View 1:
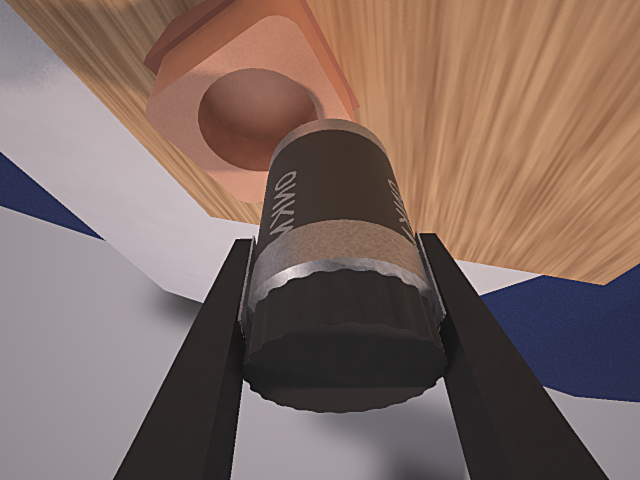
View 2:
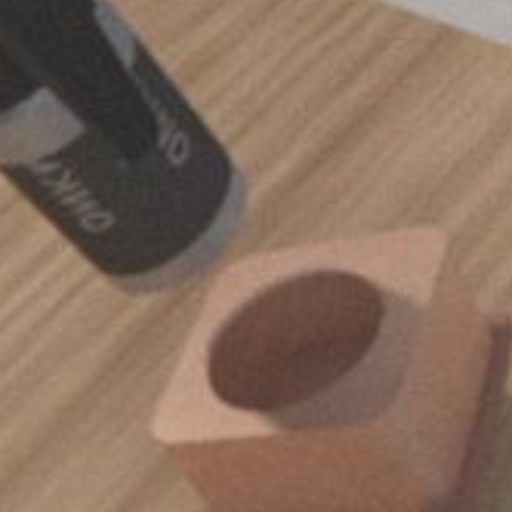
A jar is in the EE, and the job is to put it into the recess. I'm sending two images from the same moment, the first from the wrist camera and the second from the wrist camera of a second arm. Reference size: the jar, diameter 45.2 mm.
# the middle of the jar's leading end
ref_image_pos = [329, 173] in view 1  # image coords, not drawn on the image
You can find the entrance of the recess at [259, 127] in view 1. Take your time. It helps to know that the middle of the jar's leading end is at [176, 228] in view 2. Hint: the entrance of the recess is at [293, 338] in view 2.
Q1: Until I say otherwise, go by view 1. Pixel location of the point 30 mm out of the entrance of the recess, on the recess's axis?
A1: [260, 174]
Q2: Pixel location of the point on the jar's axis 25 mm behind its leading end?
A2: [332, 215]
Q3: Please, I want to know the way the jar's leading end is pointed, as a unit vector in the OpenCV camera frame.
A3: [-0.02, -0.70, 0.72]
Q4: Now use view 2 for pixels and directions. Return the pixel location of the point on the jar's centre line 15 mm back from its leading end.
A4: [145, 191]
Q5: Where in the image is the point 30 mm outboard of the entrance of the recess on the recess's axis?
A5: [241, 254]
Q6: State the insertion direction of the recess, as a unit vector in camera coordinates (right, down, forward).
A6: [0.44, 0.66, 0.61]
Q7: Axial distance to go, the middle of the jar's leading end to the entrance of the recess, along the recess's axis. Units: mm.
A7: 32.7 mm
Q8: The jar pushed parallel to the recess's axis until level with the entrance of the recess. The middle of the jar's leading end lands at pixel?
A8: [233, 316]
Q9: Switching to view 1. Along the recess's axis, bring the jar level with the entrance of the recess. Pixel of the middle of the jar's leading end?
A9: [320, 122]
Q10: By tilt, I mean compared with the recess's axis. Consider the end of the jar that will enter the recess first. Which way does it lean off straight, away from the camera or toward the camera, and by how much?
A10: Away from the camera, 10°
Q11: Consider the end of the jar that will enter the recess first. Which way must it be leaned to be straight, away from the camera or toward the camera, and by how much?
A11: Toward the camera, 10°
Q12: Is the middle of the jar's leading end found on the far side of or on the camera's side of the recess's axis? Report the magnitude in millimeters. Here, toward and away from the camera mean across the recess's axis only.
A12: 0.0 mm
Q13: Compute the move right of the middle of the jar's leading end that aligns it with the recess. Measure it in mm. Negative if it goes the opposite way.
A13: -26.2
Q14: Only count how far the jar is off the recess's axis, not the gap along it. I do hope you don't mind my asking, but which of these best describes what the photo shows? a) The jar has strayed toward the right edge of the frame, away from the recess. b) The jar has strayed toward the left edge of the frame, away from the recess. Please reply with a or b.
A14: a
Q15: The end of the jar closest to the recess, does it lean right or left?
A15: It leans right.
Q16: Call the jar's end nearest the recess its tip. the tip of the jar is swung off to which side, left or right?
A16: right
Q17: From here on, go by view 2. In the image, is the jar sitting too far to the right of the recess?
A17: No
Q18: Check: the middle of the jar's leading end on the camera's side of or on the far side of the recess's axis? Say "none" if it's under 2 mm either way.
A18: Far side
